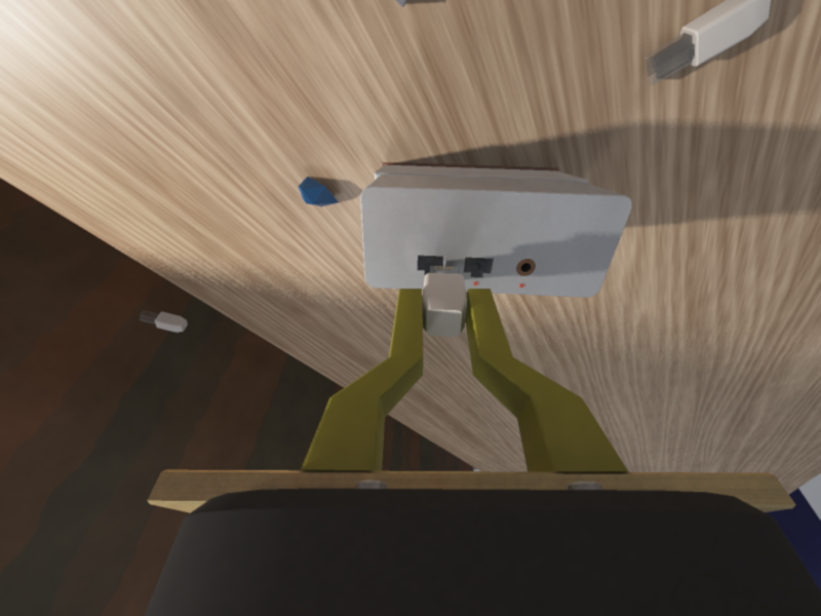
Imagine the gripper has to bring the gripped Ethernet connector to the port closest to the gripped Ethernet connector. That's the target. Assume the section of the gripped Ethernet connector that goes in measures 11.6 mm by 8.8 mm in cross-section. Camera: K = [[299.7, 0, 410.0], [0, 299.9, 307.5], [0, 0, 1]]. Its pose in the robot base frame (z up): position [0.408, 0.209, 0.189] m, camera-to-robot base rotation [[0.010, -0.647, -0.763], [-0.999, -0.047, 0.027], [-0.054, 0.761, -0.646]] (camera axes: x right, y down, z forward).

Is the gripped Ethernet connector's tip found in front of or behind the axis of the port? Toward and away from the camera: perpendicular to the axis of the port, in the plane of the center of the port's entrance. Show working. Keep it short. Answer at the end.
Tip at (443, 273), port at (431, 263)
Gap along the axis ≈ 3.7 mm
Pushed straight in, it lands at (443, 269)
Its miss has a component of 7.4 px away from the viewer
Scale that way ≈ 2.14 px/mm
Offset = 7.4 / 2.14 = 3.5 mm
=> Behind
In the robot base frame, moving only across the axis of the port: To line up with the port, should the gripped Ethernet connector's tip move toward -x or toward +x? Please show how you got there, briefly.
Move to the right ≈ -5.0 mm, along [0.14, -0.99, -0.05]
Move away from the viewer ≈ -3.4 mm, along [-0.93, -0.14, 0.33]
x: -5.0 × 0.14 + -3.4 × -0.93 = 2.5 mm
=> +x
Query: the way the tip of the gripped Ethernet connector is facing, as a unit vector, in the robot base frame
[-0.32, -0.05, -0.94]
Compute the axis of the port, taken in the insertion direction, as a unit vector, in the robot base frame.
[-0.33, 0.00, -0.94]
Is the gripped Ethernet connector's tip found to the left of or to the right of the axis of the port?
Right
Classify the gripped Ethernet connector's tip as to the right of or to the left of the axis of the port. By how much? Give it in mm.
Right, 5.0 mm
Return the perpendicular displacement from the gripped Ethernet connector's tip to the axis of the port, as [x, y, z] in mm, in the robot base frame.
[2.5, 5.5, -0.9]
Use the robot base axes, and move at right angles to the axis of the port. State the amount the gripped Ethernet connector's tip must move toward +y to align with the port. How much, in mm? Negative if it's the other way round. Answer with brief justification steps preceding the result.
Move to the right ≈ -5.0 mm, along [0.14, -0.99, -0.05]
Move away from the viewer ≈ -3.4 mm, along [-0.93, -0.14, 0.33]
y: -5.0 × -0.99 + -3.4 × -0.14 = 5.4 mm
=> 5.4
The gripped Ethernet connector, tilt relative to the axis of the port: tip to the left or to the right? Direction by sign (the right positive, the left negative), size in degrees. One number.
3
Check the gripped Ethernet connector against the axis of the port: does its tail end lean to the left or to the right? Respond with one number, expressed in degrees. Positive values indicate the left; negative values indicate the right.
3
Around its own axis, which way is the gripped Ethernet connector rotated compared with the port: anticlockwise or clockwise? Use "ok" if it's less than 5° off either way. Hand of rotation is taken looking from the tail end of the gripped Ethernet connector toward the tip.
ok
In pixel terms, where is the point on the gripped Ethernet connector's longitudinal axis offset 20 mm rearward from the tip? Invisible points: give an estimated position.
(443, 295)
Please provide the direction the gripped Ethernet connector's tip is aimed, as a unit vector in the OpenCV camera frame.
[0.10, -0.51, 0.86]
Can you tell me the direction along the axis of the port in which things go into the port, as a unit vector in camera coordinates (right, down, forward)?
[0.05, -0.50, 0.86]
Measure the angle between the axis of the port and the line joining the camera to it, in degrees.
22°
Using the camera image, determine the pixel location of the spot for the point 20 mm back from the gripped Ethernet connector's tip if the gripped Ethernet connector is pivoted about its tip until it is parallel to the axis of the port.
(446, 294)
